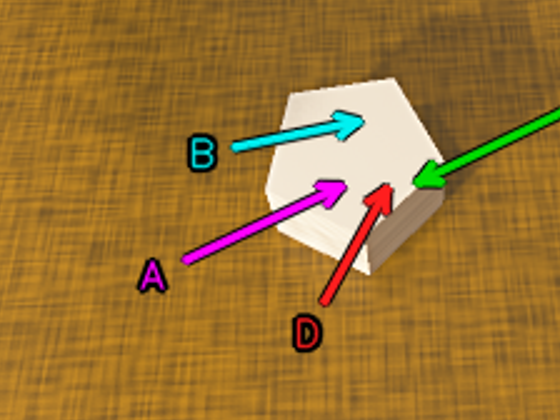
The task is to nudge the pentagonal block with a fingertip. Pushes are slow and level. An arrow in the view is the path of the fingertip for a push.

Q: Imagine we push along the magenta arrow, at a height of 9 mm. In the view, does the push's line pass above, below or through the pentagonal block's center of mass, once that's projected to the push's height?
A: Through it

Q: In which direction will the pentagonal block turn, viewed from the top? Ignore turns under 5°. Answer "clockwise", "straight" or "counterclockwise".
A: straight
